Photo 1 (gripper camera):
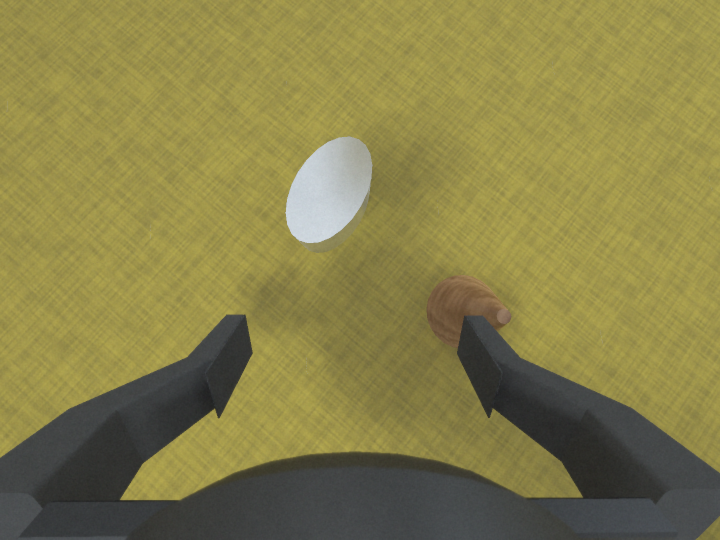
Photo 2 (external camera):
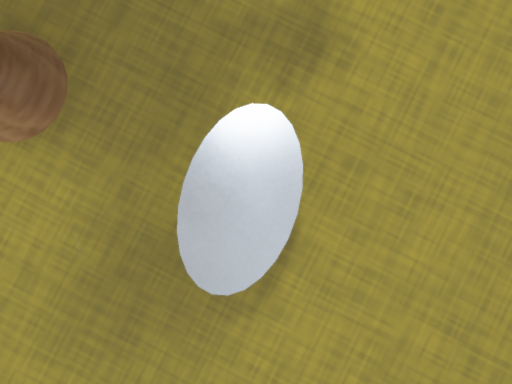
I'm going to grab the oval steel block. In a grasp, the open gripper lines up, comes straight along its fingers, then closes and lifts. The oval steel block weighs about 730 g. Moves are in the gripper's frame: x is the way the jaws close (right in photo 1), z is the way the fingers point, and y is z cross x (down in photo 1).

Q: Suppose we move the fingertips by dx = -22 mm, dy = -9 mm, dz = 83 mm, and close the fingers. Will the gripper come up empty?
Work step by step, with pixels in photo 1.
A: Open fingertips: (259, 248) and (389, 249)
Their height above the table: 15 mm
Way in: clear.
The fingers overlap it by 18 mm from their tips.
They meet a corner or a slope.
That's too steep for friction to hold.
Answer: Yes
